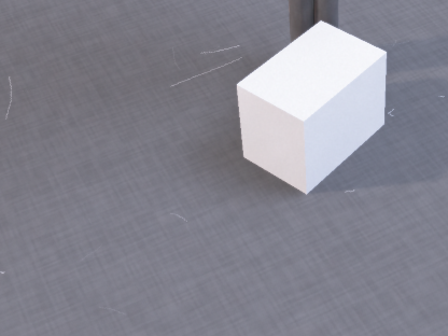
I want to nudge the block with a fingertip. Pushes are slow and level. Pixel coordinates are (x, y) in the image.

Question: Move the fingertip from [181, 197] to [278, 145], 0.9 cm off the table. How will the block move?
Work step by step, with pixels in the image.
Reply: In the image, it goes mostly right.
The center of mass is at [314, 105]. Projected to the push's height, it's at [314, 124].
The push's line passes through the center of mass.
Pushing right, through the center of mass, slides it with almost no turn.
Answer: It slides along with almost no turn.
